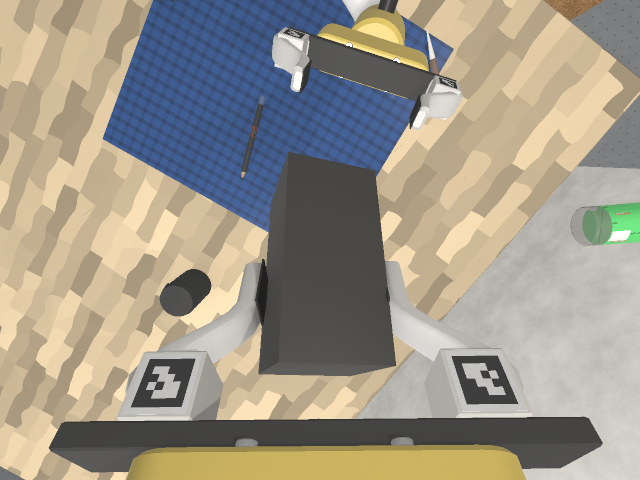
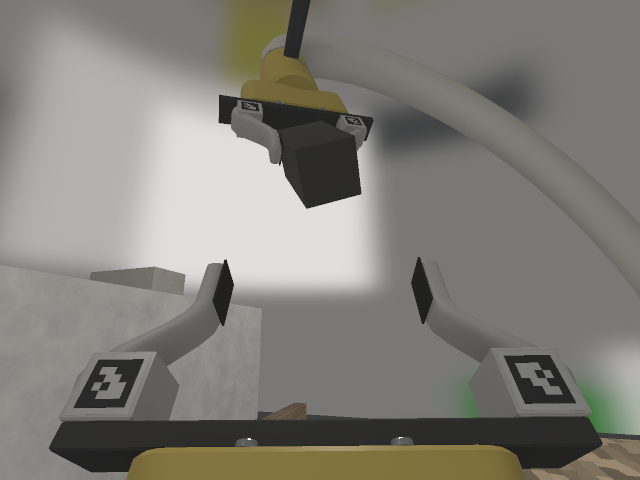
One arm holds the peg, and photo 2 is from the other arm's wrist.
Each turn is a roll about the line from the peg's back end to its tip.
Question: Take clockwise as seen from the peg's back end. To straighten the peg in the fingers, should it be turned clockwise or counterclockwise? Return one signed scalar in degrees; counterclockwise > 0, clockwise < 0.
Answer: 19

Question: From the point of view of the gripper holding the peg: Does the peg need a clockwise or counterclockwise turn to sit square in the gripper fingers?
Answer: Counterclockwise

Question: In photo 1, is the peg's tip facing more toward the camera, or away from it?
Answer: Away
